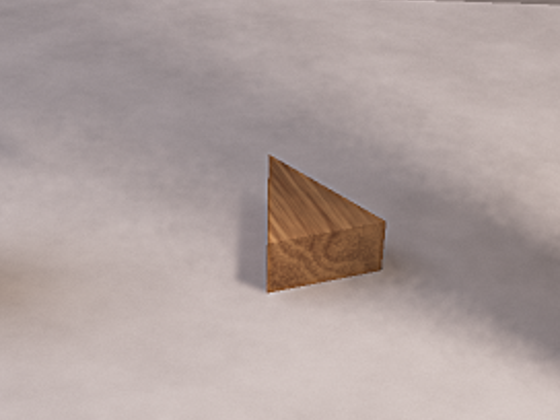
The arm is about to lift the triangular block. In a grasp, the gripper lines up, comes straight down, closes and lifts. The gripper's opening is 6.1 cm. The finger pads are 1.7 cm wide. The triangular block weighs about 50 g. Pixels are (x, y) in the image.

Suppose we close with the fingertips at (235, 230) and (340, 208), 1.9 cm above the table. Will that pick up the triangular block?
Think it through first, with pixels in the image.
Way in: clear.
The fingers overlap it by 1.2 cm from their tips.
Width at the pads: 4.4 cm
Once gripped, the pads press on it about 20° from head-on.
Weight: about 50 g
Center of mass: (305, 229), 0.6 cm horizontally from the middle of where it's gripped
The pads can hold that.
Answer: Yes
